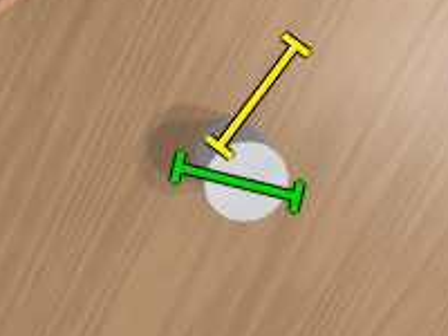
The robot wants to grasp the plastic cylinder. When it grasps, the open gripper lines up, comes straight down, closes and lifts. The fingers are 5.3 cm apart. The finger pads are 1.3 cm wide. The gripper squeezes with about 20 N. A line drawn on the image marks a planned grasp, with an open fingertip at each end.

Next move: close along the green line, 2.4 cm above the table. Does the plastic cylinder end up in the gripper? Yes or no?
Yes
